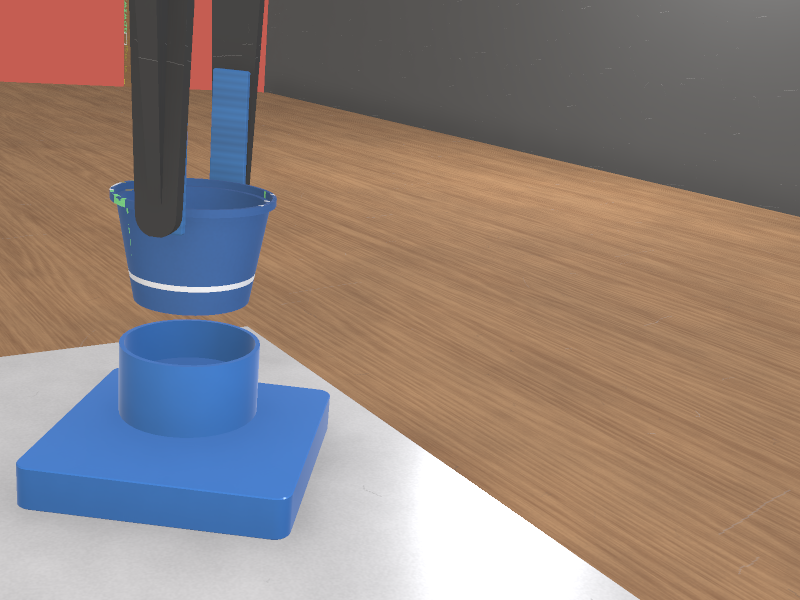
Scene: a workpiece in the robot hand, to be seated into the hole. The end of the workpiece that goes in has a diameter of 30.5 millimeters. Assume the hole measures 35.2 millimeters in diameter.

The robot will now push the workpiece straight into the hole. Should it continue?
Yes. It's lined up and straight, so push it straight in.
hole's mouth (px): [190, 341]
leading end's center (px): [191, 297]
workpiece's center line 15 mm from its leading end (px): [193, 243]
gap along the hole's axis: 12.6 mm
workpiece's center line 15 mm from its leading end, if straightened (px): [193, 243]
